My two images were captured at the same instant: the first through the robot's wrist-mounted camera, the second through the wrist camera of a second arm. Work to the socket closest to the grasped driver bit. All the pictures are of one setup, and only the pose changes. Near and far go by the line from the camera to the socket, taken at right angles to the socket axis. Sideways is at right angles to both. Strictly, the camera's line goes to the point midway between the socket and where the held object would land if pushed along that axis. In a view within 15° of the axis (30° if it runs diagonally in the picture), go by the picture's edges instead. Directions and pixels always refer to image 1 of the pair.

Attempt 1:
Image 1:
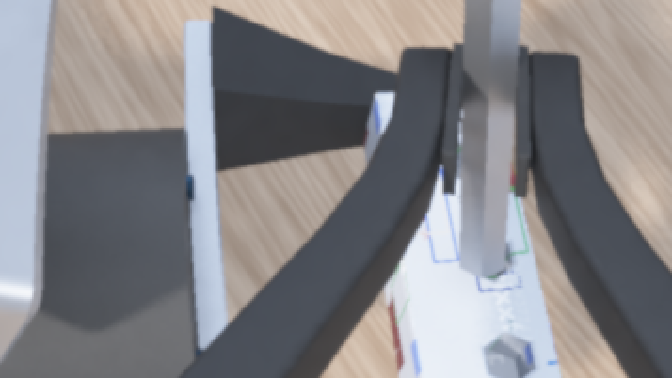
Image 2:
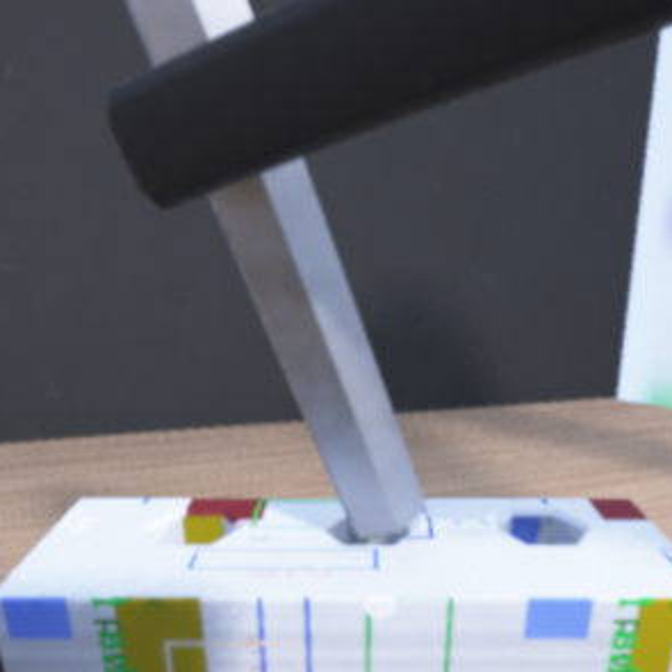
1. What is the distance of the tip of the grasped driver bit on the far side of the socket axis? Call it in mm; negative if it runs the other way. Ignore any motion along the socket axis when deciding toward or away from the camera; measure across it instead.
-3.1
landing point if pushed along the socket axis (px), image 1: (479, 265)

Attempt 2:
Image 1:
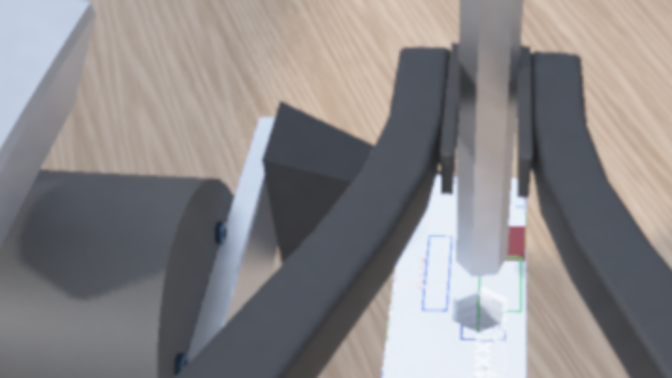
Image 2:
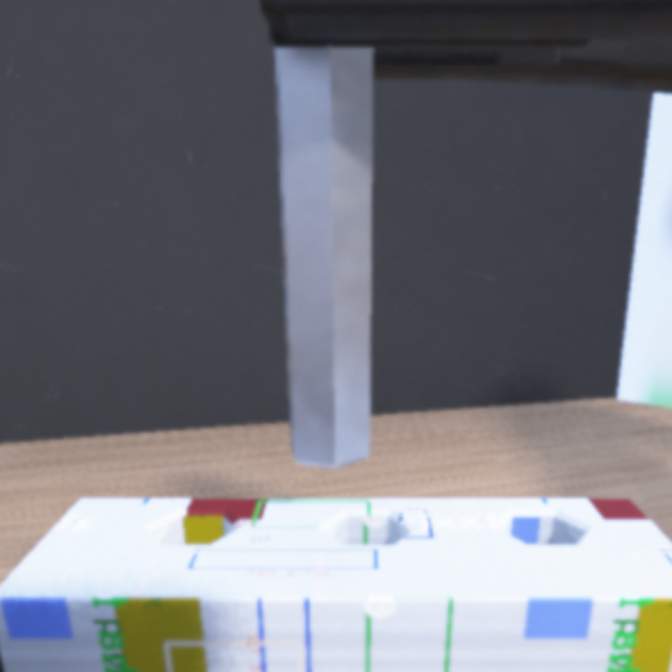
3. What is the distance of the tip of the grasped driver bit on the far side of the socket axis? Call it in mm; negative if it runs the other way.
4.4
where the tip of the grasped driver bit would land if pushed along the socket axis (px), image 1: (480, 291)

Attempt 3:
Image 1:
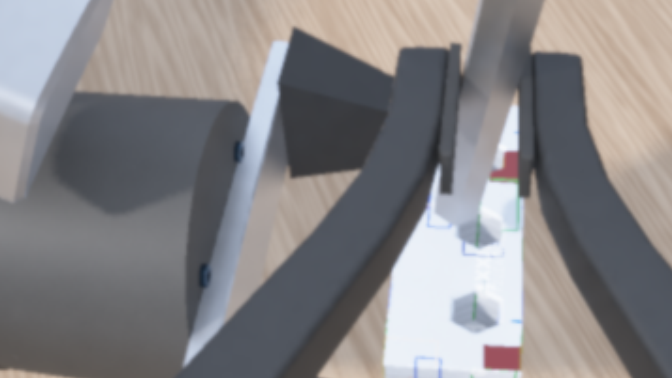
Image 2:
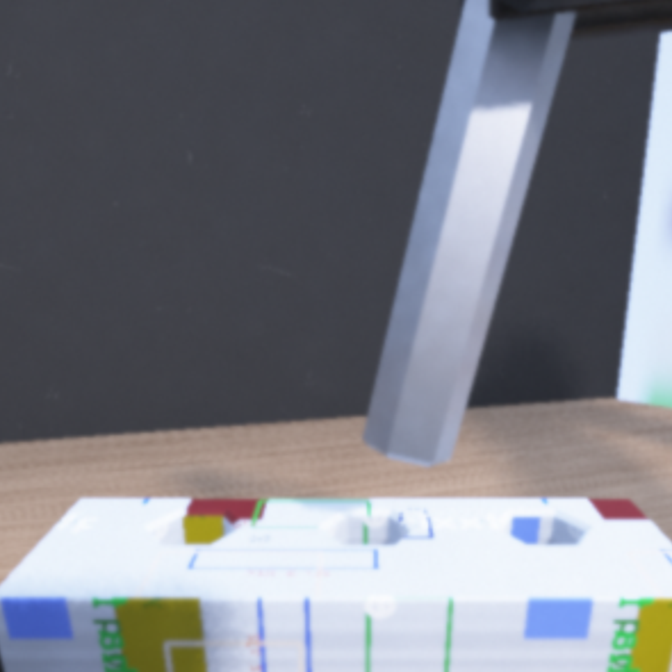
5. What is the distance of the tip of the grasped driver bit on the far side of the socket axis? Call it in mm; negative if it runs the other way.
-3.8
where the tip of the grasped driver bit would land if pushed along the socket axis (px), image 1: (453, 240)

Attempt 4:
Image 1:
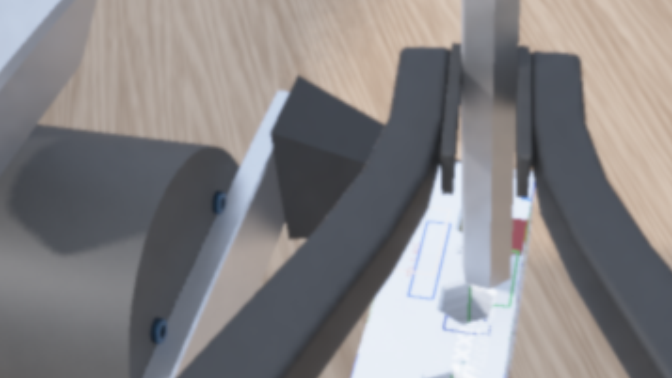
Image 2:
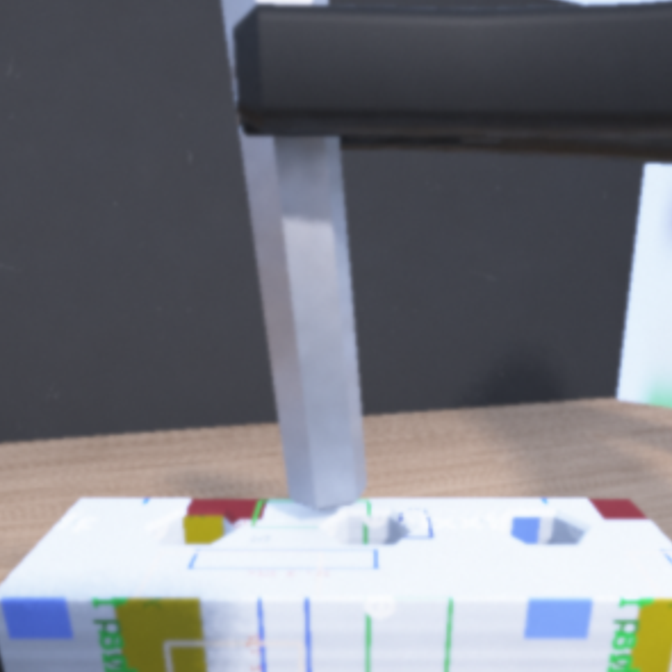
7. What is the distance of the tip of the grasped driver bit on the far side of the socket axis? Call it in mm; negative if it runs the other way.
4.2
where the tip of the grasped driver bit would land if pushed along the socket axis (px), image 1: (485, 283)

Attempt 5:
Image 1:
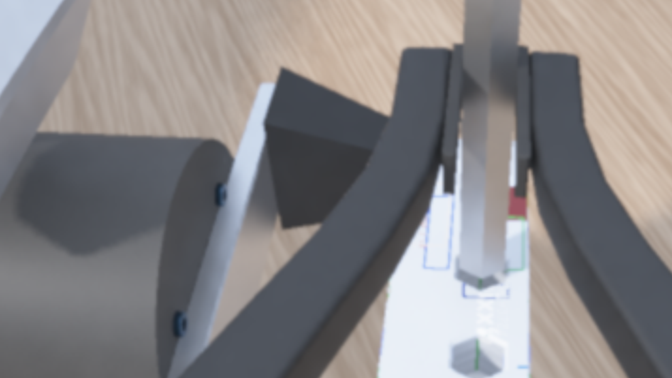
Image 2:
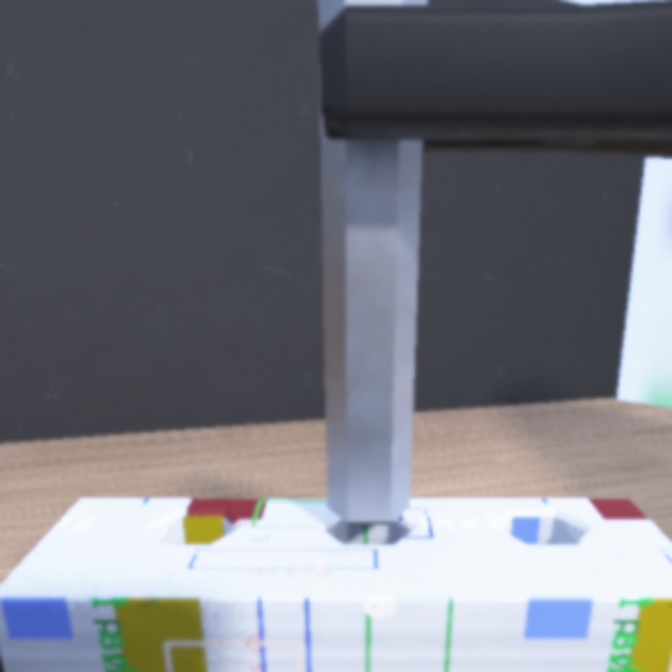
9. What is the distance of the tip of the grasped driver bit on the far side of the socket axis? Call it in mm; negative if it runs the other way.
0.0
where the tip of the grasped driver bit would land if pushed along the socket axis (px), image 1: (481, 267)

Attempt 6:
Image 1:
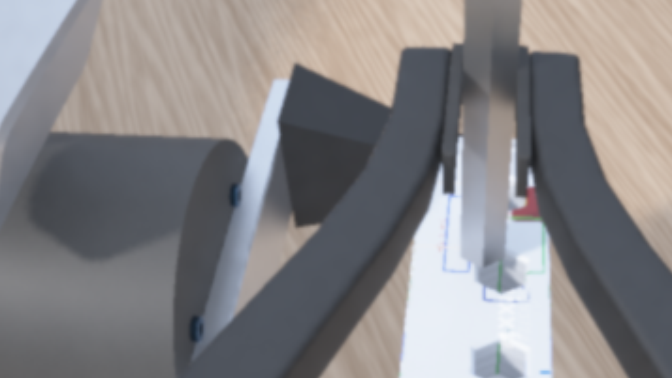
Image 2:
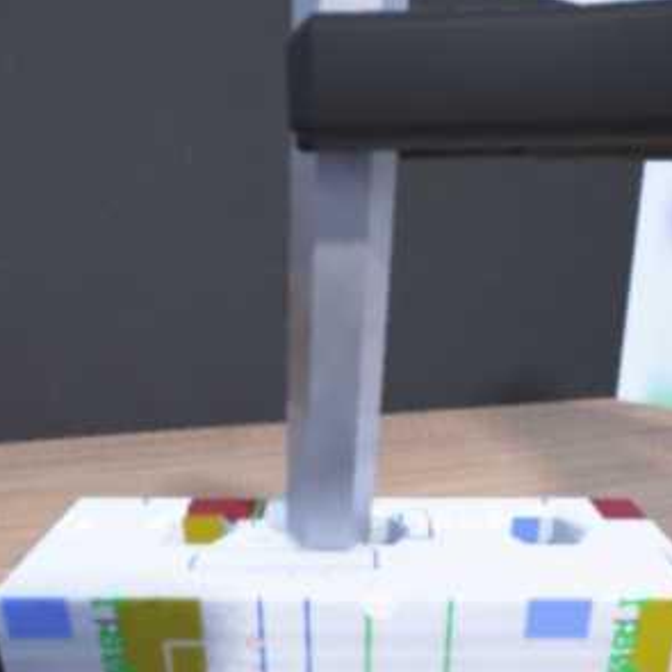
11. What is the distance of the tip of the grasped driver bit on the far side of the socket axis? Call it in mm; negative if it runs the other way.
4.4
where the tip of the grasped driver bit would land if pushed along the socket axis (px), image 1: (482, 251)
